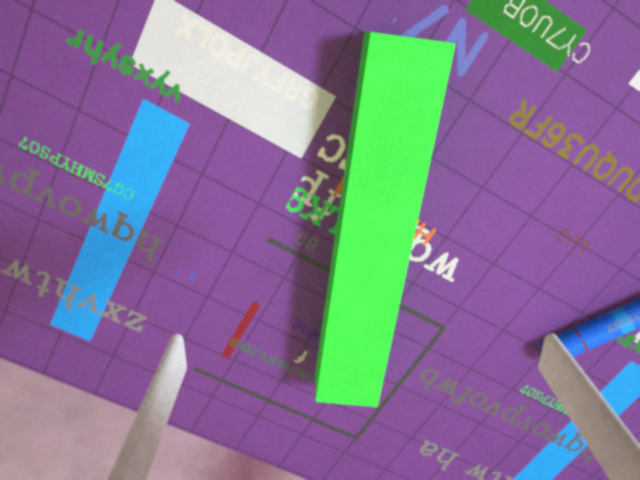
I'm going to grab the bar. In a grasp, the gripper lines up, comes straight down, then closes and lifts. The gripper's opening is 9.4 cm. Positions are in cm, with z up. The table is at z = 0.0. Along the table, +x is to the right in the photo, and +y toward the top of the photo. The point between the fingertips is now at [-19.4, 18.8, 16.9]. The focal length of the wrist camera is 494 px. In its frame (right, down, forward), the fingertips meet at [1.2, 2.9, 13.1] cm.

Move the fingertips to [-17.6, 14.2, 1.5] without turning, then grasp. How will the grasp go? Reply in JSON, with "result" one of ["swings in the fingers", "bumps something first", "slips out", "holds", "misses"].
{"result": "holds"}

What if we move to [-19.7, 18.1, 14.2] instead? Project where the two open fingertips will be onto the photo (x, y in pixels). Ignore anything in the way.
[197, 318] and [489, 317]

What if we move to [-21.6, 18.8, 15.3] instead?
[124, 318] and [444, 318]

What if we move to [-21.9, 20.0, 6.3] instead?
[183, 186] and [391, 186]

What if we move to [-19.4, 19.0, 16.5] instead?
[188, 338] and [536, 337]
